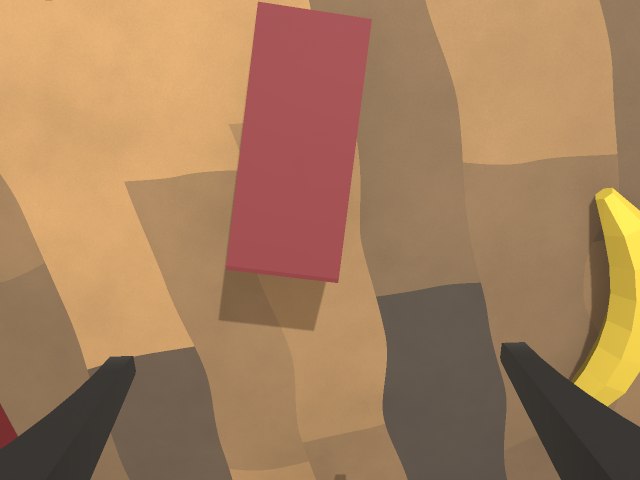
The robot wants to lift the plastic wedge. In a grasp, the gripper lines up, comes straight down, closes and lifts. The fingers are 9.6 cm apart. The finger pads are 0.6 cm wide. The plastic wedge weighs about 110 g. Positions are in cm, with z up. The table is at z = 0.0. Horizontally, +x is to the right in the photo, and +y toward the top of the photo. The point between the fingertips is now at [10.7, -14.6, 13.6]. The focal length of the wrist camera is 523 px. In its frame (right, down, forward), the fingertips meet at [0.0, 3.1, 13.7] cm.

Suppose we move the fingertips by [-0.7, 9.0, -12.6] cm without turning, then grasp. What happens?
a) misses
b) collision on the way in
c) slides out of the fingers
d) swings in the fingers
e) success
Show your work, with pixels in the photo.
Open fingertips: [184, 11] and [409, 5]
Their height above the table: 1.0 cm
Way in: clear.
Between the pads: nothing. They close 0.5 cm short of it.
Answer: a
